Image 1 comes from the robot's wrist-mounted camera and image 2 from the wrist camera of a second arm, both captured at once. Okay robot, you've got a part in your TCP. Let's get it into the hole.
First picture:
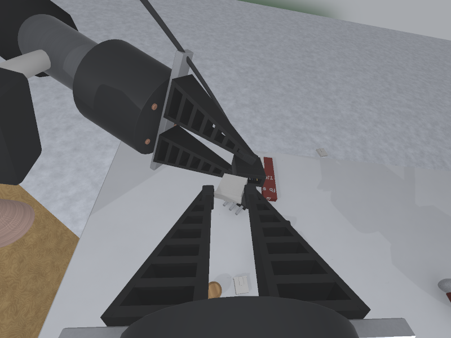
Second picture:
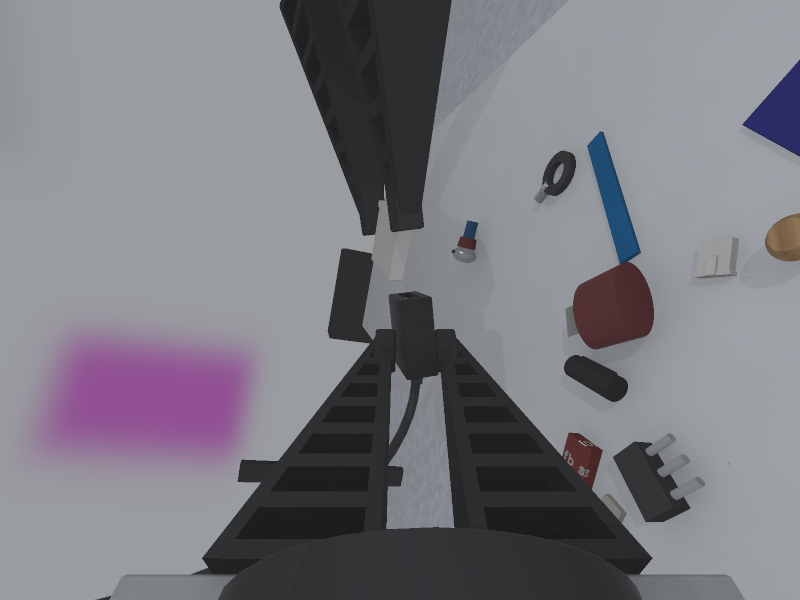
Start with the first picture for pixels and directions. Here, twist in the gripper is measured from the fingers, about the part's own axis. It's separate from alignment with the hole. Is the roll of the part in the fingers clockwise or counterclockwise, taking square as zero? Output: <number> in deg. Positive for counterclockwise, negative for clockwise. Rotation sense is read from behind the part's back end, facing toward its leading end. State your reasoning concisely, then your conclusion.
Across its leading end, its midline runs from (224, 175) to (247, 180)
Square in the fingers, that would run from (224, 174) to (247, 180)
So it's rolled about 2° counterclockwise
So: +2

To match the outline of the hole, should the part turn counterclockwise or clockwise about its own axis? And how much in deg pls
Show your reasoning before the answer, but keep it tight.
Across its leading end, its midline runs from (224, 175) to (247, 180)
Matched to the hole, that would run from (224, 173) to (247, 181)
So it's rolled about 12° counterclockwise
So: 12° clockwise

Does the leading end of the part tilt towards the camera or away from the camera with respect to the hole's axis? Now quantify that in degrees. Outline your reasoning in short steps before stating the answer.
Leading end at (235, 177)
10 mm back along its center line: (231, 187)
If it were straight, that would be at (237, 186)
The difference has a component of 0.7 px away from the camera
At about 1.11 px/mm, that's 0.7 / 1.11 = 0.6 mm
Its back end leans asin(0.6 / 10) = 3° that way, so its leading end points towards the camera
So: 3° towards

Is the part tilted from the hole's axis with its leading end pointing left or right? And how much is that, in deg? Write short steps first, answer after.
Leading end at (235, 177)
10 mm back along its center line: (231, 187)
If it were straight, that would be at (237, 186)
The difference has a component of 5.8 px left
At about 1.47 px/mm, that's 5.8 / 1.47 = 3.9 mm
Its back end leans asin(3.9 / 10) = 23° that way, so its leading end points right
So: 23° right

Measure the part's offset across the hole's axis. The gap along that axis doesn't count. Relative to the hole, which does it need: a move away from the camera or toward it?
away

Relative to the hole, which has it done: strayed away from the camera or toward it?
toward
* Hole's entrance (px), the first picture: (250, 180)
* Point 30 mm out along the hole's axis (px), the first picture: (256, 208)
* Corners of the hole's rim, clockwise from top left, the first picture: (240, 176), (261, 179), (260, 184), (238, 181)
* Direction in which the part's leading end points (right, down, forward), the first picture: [0.32, -0.68, 0.66]
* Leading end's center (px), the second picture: (385, 270)
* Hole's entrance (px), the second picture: (408, 295)
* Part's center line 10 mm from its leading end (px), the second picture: (391, 240)
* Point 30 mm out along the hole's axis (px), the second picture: (400, 211)
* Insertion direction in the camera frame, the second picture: [0.10, 0.98, 0.15]
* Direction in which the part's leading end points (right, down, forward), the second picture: [-0.18, 0.88, 0.43]
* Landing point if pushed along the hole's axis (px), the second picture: (389, 303)
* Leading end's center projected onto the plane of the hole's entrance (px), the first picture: (234, 168)

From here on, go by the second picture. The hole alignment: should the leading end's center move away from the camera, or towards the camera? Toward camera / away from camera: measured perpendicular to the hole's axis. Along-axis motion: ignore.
Away

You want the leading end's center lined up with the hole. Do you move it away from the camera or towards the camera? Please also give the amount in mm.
16.2 mm away
